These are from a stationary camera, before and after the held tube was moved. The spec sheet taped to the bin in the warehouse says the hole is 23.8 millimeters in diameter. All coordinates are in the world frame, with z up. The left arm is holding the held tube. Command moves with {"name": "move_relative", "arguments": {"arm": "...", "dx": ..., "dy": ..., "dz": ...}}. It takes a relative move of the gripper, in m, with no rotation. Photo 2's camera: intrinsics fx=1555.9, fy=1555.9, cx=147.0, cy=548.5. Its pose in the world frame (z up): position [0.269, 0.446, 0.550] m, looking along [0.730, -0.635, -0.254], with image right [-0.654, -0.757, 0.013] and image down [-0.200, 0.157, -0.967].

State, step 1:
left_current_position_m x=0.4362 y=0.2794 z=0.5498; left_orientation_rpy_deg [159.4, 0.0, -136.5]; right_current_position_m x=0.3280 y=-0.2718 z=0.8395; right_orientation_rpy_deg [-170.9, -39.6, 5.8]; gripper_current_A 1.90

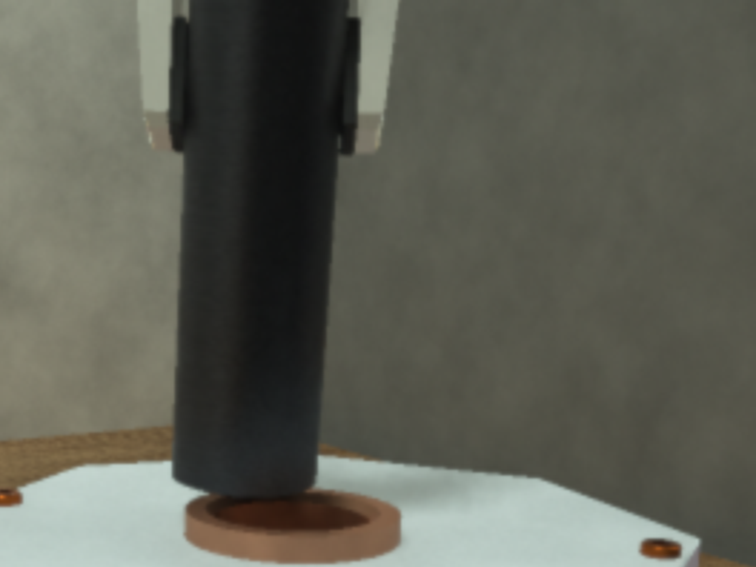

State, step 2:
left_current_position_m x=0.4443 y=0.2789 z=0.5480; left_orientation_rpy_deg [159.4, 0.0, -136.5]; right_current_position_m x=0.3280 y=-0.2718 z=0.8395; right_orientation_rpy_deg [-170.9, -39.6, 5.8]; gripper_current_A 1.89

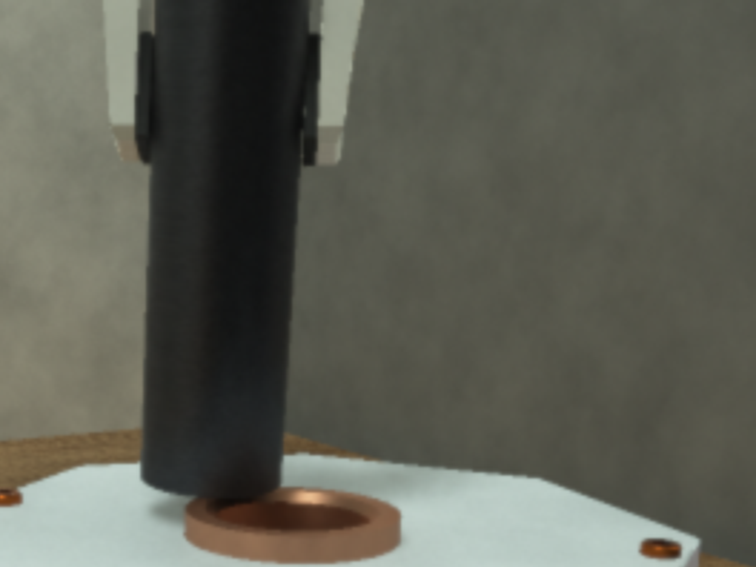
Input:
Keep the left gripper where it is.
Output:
{"name": "move_relative", "arguments": {"arm": "left", "dx": 0.0000, "dy": 0.0000, "dz": 0.0000}}
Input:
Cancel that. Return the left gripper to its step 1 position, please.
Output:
{"name": "move_relative", "arguments": {"arm": "left", "dx": -0.0081, "dy": 0.0005, "dz": 0.0018}}
